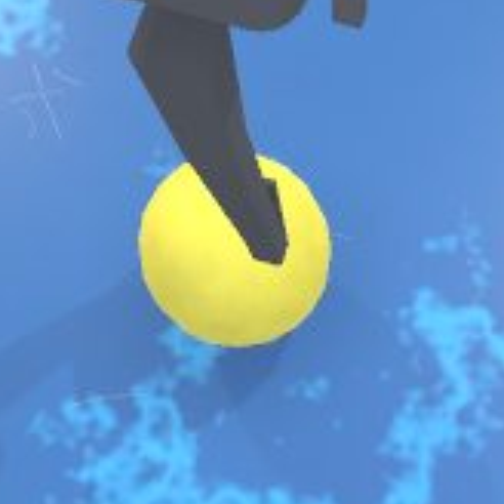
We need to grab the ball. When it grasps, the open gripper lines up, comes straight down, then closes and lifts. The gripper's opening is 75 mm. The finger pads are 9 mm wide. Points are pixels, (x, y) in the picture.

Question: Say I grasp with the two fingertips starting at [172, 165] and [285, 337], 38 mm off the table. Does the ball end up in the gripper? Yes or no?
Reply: Yes
